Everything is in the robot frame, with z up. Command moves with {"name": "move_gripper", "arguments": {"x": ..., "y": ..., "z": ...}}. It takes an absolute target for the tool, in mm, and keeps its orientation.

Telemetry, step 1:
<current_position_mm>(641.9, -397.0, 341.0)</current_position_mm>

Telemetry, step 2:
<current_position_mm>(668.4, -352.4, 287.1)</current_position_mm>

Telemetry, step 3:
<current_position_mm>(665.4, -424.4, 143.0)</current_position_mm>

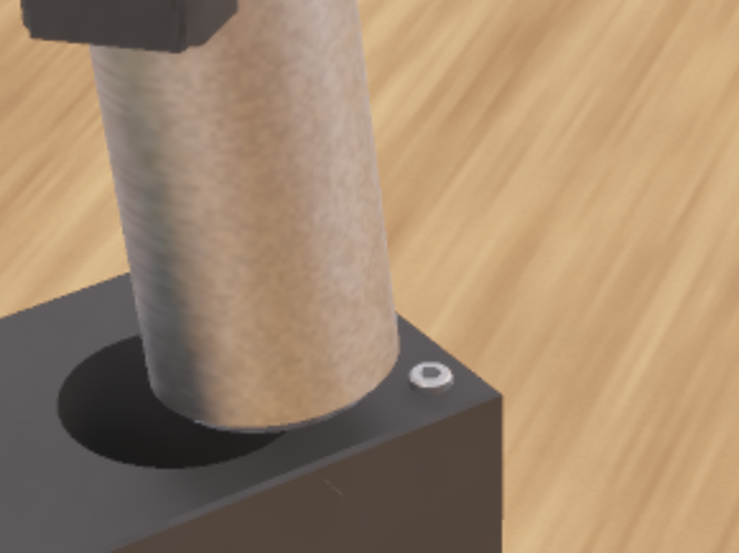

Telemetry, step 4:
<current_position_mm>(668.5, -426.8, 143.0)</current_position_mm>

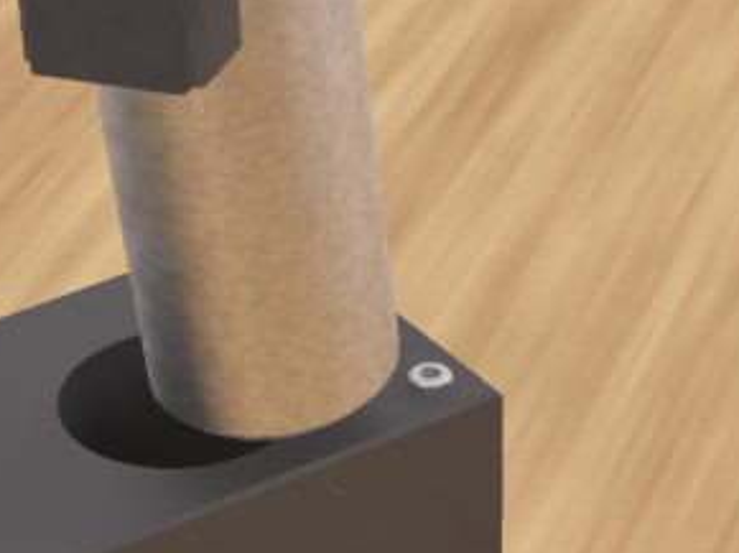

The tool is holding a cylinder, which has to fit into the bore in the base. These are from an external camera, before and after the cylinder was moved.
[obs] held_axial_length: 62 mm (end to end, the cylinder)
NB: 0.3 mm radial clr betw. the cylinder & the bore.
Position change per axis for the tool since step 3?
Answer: (3.1, -2.4, 0.0)
